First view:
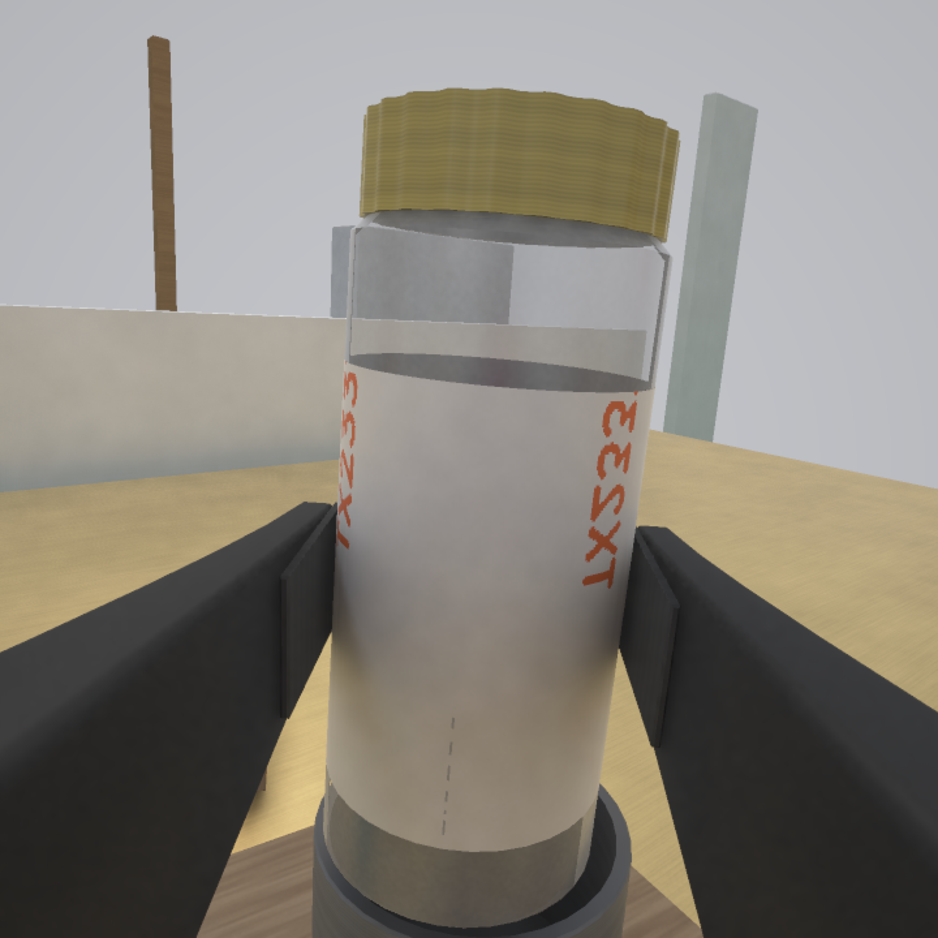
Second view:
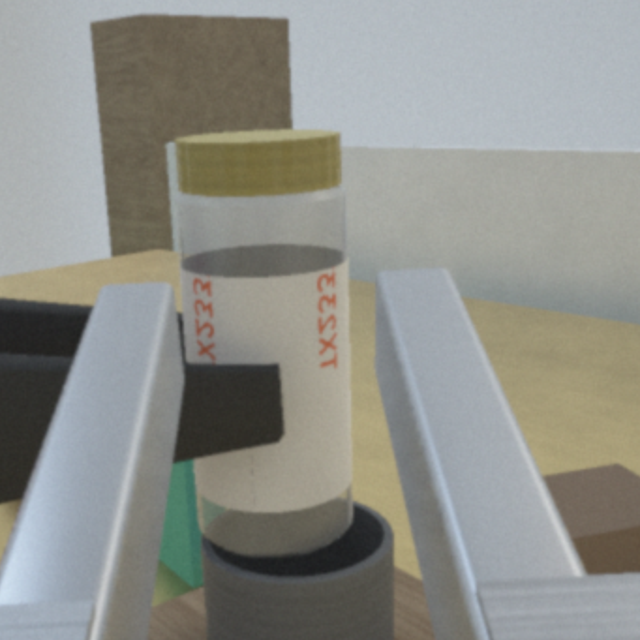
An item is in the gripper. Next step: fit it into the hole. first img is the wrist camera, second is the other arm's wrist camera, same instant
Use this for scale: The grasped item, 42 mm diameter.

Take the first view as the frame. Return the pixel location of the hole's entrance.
(473, 817)

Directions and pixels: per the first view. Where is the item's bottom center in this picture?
(456, 828)

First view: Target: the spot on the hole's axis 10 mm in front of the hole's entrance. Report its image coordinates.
(477, 765)

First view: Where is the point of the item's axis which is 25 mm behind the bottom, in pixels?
(469, 686)

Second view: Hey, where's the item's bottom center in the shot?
(275, 522)

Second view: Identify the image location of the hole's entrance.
(296, 533)

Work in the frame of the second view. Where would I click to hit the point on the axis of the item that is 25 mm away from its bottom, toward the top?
(271, 437)

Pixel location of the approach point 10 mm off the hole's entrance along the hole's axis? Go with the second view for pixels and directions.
(295, 499)

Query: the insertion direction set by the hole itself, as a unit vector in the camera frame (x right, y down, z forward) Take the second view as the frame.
[0.04, 0.96, 0.27]

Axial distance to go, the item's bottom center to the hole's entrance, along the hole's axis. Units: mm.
2 mm

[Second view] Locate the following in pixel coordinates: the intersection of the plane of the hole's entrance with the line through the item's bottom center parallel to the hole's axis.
(276, 529)

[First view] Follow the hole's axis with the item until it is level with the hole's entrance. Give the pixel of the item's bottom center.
(455, 840)

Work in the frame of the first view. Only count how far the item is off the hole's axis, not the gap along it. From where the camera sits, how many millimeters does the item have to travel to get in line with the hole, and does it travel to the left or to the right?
3 mm, to the right

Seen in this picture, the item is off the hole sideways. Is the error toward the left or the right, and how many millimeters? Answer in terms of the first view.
Toward the left, 3 mm

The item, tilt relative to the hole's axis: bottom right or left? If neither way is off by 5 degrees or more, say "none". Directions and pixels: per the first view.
none

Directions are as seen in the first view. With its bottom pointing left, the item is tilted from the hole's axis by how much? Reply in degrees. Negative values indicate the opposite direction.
1

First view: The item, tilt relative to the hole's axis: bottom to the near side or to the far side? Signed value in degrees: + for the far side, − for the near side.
0

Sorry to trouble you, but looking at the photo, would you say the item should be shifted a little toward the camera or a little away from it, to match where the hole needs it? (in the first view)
away

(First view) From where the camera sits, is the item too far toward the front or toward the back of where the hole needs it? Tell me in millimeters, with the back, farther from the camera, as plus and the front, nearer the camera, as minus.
-6 mm
